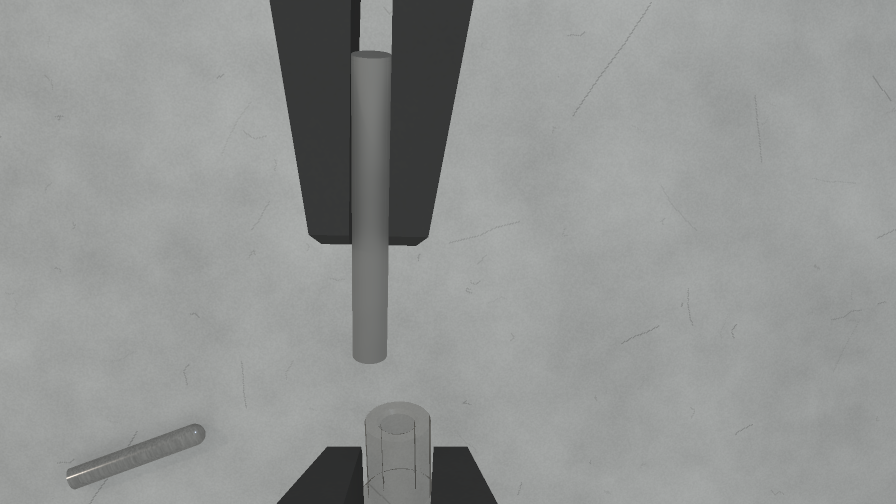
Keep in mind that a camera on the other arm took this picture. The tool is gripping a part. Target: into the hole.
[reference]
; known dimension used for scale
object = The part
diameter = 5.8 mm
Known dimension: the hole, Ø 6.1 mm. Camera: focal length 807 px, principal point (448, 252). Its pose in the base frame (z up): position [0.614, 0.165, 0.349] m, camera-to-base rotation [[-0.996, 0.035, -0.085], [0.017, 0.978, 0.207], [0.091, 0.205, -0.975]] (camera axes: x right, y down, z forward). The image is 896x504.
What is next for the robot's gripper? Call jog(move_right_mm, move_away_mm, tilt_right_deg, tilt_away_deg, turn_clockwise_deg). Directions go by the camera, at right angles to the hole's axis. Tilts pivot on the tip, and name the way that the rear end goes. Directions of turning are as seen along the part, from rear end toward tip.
jog(4.4, -1.0, -2, 0, 0)
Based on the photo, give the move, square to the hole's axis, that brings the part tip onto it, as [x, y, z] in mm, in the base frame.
[-4.4, 0.2, 0.9]
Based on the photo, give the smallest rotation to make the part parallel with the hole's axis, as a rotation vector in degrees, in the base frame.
[0, 1, 2]
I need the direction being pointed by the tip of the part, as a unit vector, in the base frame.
[0.04, 0.97, -0.22]
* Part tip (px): (369, 354)
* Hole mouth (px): (397, 420)
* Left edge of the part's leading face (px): (352, 355)
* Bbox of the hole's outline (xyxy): [380, 410, 414, 431]
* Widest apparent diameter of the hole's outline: 34 px
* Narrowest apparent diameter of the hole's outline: 21 px
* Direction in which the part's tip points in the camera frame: [-0.04, 0.91, 0.41]
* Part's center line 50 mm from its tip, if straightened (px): (356, 57)
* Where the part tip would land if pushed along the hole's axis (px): (372, 418)
